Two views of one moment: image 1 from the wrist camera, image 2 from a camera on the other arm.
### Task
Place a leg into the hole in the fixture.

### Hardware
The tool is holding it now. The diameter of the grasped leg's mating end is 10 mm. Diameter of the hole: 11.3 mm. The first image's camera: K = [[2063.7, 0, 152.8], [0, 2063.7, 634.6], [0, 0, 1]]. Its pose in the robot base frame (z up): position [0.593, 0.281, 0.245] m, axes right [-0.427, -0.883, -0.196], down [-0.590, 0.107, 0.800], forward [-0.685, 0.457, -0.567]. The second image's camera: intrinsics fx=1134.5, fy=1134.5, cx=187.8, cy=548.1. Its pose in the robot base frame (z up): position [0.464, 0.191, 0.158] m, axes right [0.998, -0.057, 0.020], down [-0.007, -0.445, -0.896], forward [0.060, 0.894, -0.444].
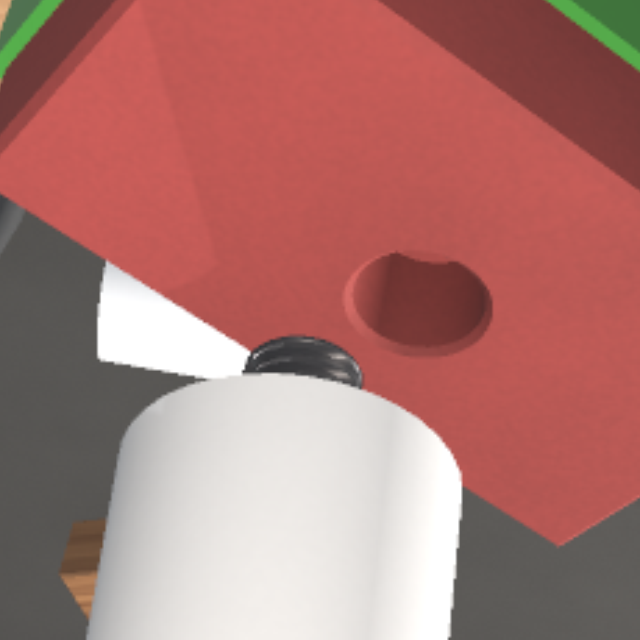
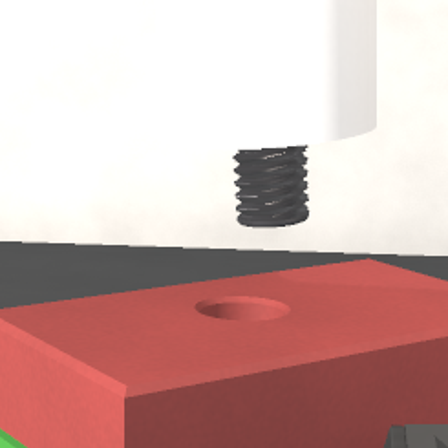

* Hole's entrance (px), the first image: (417, 305)
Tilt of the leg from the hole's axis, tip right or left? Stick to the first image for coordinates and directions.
Left
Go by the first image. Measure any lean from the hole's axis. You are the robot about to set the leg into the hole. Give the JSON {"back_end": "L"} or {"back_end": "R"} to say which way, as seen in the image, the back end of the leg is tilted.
{"back_end": "R"}
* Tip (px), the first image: (303, 371)
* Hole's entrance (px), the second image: (242, 308)
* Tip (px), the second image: (272, 220)
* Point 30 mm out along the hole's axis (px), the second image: (252, 59)
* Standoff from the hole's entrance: 10 mm
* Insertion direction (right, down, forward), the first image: [0.20, -0.80, 0.57]
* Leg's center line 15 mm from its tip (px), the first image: (283, 521)
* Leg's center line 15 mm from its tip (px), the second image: (268, 99)
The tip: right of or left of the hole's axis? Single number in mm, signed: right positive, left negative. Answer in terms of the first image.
-8
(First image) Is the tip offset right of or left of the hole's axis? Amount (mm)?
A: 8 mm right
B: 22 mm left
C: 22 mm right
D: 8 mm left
D
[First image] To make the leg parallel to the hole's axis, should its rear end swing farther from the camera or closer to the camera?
Closer
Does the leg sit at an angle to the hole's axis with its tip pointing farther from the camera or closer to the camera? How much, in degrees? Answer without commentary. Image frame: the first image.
4° closer
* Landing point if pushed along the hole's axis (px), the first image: (321, 284)
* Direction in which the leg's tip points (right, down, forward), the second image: [0.07, 0.88, 0.46]
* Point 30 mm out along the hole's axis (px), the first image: (369, 585)
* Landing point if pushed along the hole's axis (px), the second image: (268, 295)
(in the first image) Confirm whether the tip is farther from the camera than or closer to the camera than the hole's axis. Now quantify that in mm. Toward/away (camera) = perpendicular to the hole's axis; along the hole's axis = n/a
0 mm
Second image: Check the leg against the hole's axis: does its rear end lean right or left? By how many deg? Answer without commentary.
5° left
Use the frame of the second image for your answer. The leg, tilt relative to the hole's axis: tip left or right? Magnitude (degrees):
5° right
